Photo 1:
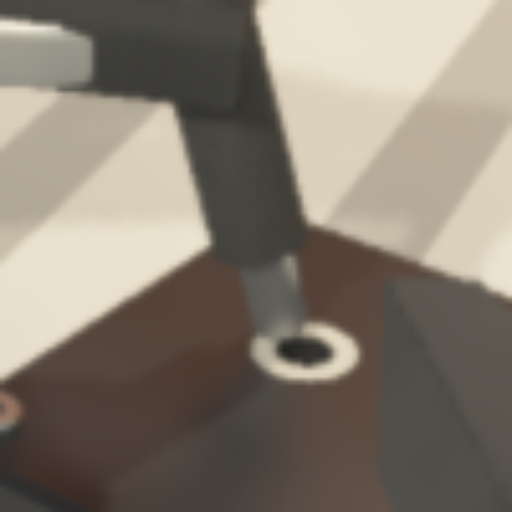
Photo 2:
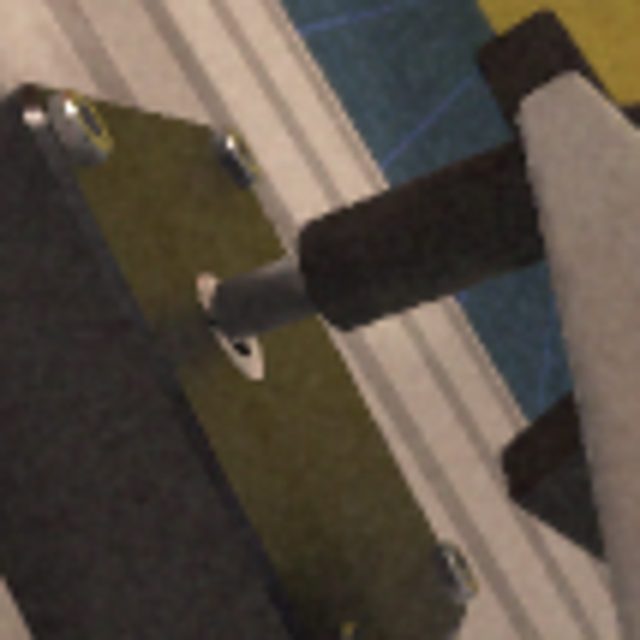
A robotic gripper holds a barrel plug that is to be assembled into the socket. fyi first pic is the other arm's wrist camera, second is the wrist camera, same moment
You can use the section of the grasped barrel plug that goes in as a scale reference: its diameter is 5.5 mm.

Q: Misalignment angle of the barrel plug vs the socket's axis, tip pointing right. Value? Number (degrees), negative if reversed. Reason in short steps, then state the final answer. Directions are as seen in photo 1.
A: Tip at x=283, y=331
20 mm back along its center line: x=240, y=163
If it were straight, that would be at x=294, y=158
The difference has a component of 52.9 px left
At about 10.16 px/mm, that's 52.9 / 10.16 = 5.2 mm
Its back end leans asin(5.2 / 20) = 15° that way, so its tip points right
Final answer: 15

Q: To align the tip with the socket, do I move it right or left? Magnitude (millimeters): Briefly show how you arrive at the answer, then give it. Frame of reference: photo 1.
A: Tip at x=283, y=331, socket at x=304, y=351
Gap along the axis ≈ 0.7 mm
Pushed straight in, it lands at x=283, y=336
Its miss has a component of 22.7 px left
Scale that way ≈ 9.75 px/mm
Offset = 22.7 / 9.75 = 2.3 mm
Final answer: 2.3 mm right

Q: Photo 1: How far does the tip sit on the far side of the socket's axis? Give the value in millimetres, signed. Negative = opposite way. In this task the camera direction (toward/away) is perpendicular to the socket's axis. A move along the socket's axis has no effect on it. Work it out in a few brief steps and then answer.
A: Photo 1: tip at x=283, y=331, socket at x=304, y=351
Photo 2: tip at x=221, y=315, socket at x=231, y=327
Let g be the gap along the axis, d the offset away from photo 1's camera, and s the offset to the right in photo 1
s ≈ -2.3 mm
In photo 1 it looks 1.9 mm out along the axis: 0.85 g + 0.53 d = 1.9
In photo 2 it looks -1.3 mm across the axis (down is positive): -0.9 d - 0.44 s = -1.3
Solving: g = 0.6 mm, d = 2.6 mm
Final answer: 2.6
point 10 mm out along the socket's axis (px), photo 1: x=310, y=266
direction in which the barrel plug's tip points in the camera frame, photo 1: [0.25, 0.84, 0.48]
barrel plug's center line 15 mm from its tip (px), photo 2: x=370, y=260
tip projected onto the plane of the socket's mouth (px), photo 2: x=215, y=319
